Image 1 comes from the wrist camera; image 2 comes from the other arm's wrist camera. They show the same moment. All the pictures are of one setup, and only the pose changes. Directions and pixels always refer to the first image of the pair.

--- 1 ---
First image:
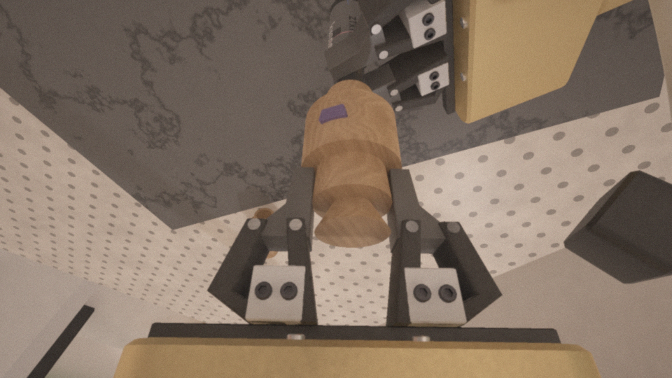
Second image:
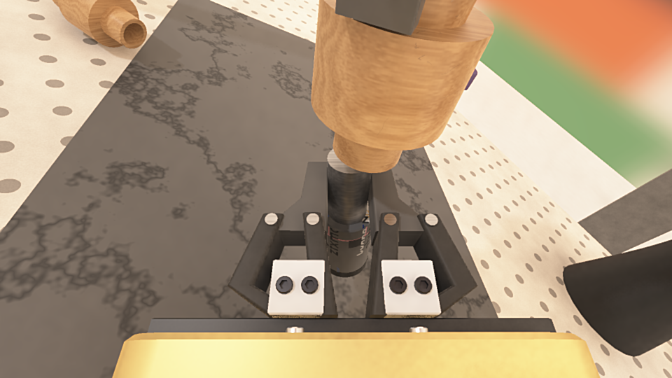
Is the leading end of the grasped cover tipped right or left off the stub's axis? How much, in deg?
Left, 1 degree
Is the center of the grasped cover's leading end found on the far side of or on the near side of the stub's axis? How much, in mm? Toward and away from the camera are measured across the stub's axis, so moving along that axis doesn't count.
Near side, 6 mm
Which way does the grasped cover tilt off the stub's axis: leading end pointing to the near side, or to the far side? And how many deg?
Far side, 8 degrees
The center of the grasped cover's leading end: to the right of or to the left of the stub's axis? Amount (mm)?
Right, 1 mm
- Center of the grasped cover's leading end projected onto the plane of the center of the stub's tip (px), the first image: (349, 90)

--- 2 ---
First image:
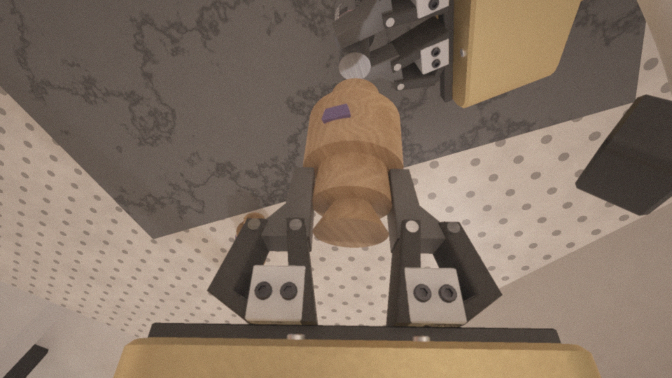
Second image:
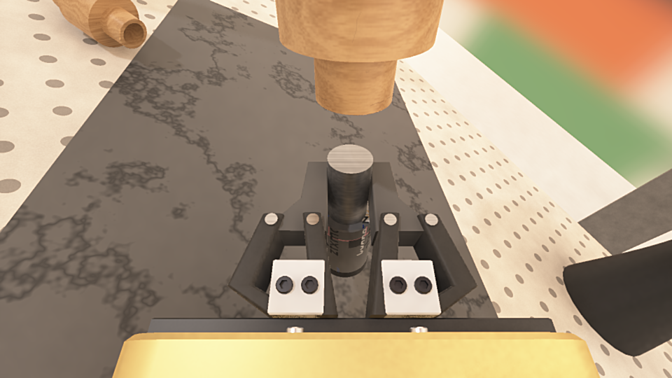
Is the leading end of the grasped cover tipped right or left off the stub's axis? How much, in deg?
Right, 2 degrees
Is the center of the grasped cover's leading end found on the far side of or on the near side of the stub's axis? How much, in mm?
0 mm
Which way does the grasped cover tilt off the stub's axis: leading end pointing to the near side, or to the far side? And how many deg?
Near side, 1 degree
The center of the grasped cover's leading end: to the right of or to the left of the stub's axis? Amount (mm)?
0 mm
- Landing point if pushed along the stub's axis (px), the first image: (354, 67)
